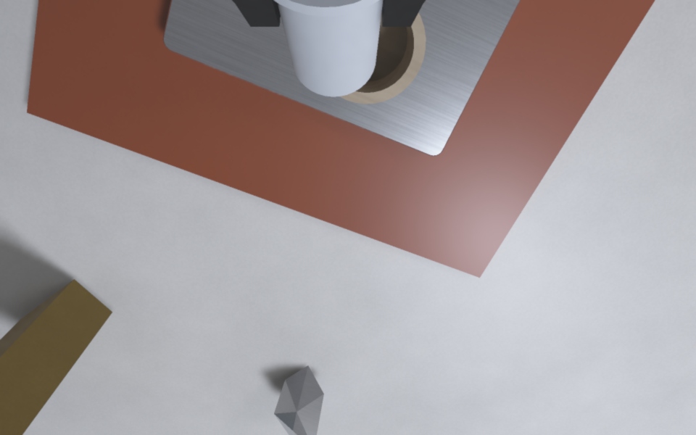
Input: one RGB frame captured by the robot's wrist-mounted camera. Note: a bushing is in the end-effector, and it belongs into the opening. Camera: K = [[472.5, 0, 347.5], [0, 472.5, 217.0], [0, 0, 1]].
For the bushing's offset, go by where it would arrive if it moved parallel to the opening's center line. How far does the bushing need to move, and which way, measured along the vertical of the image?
0.9 mm toward the top
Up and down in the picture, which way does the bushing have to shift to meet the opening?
Up
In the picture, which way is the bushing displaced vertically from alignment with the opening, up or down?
Down
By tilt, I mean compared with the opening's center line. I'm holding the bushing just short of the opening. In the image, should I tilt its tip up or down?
Up
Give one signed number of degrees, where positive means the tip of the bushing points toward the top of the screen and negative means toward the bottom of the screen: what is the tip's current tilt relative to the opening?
-35
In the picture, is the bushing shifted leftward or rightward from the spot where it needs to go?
It's shifted leftward.
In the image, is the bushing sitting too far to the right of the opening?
No
